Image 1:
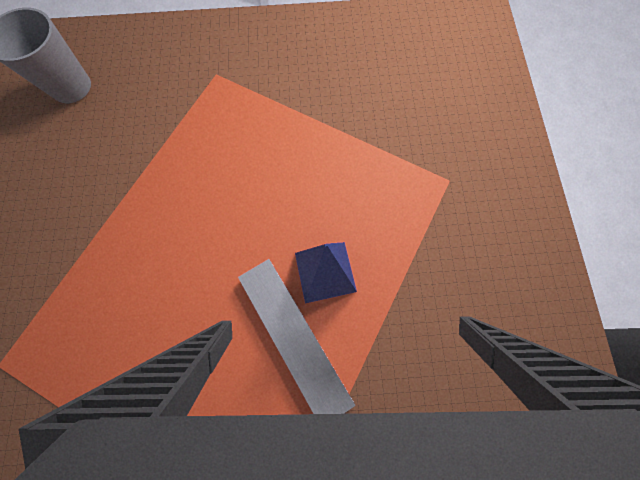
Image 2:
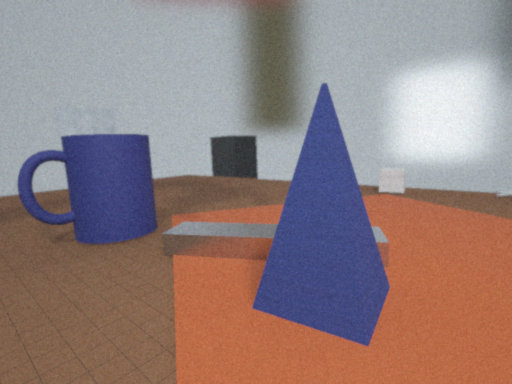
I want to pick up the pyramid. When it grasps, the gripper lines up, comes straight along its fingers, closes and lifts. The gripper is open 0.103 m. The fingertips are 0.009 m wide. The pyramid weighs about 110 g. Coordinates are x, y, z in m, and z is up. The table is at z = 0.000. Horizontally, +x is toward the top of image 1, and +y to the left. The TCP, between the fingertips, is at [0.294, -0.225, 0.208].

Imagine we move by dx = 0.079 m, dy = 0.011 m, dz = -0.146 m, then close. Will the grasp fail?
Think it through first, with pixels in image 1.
Open fingertips: [267, 246] and [377, 244]
Their height above the table: 0.062 m
Way in: clear.
The fingers overlap it by 0.046 m from their tips.
Width at the pads: 0.027 m
Once gripped, the pads press on it about 15° from head-on.
Weight: about 110 g
Center of mass: [325, 266]
The pads can hold that.
Answer: No.
